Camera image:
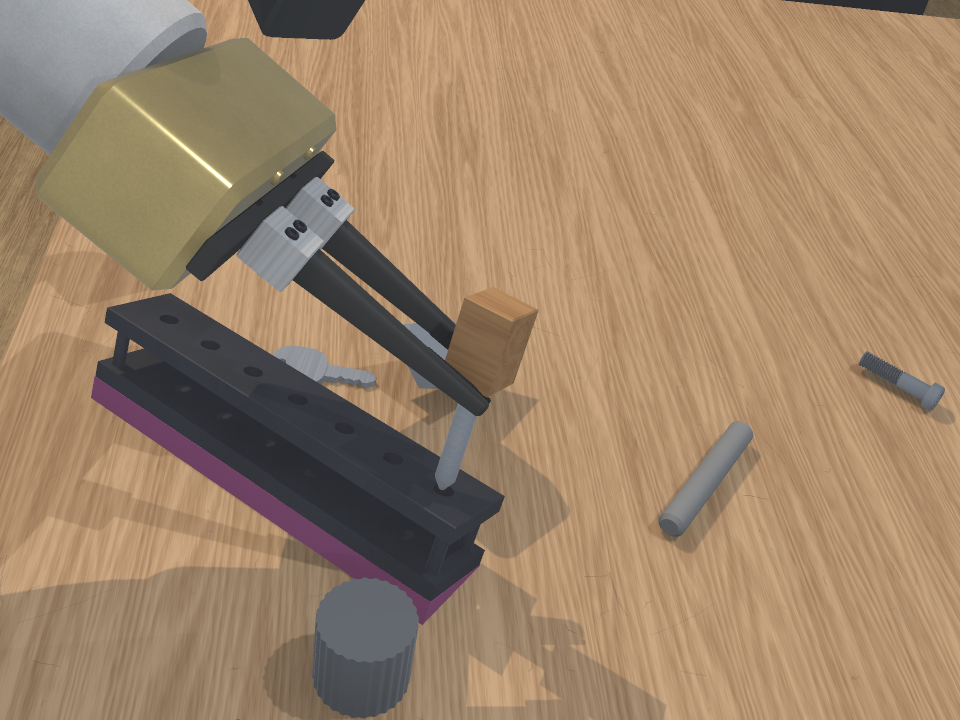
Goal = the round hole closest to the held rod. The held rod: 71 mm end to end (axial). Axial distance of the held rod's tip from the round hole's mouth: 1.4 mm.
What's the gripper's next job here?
Shift the held rod 0.9 mm right and 1.8 mm to the far side. Then slide it straight in.
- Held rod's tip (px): [441, 488]
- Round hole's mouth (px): [443, 490]
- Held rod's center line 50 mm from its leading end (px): [483, 360]
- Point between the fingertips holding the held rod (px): [490, 392]
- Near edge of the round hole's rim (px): [442, 495]
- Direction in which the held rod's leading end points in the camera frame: [-0.28, 0.87, 0.41]
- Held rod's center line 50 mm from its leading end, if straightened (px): [484, 361]
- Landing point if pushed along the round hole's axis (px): [440, 491]
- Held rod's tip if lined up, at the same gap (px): [445, 486]
